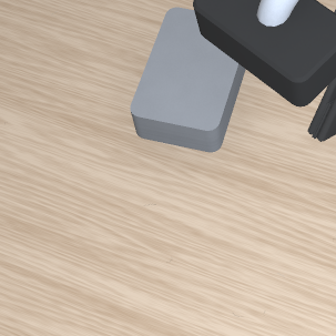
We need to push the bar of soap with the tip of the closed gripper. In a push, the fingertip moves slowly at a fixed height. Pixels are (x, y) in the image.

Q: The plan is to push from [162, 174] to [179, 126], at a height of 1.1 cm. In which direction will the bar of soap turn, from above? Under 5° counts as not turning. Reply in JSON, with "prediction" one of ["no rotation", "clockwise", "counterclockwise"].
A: {"prediction": "no rotation"}
